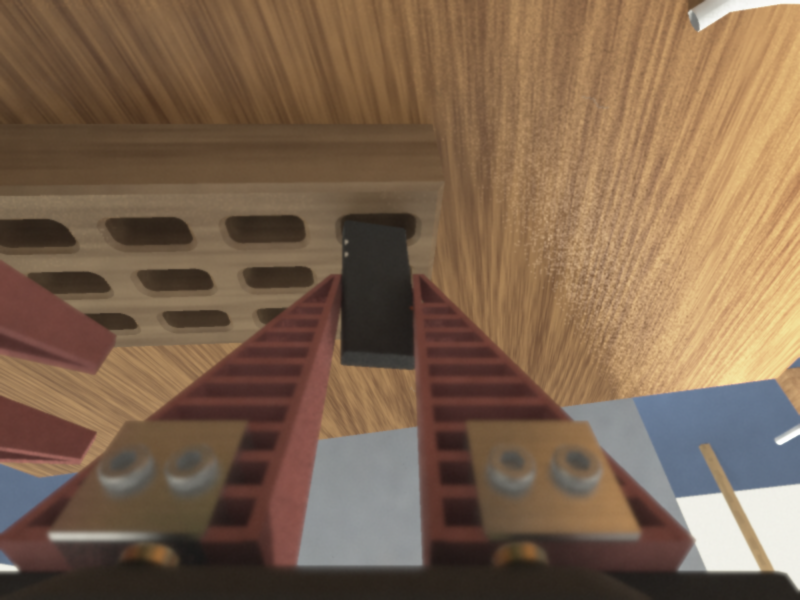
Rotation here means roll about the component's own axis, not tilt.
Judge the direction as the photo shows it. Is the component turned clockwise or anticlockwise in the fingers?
Clockwise
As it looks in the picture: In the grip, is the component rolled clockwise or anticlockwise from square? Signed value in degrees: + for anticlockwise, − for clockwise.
-14
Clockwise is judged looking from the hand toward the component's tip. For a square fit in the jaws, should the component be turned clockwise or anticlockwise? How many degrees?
14 deg anticlockwise
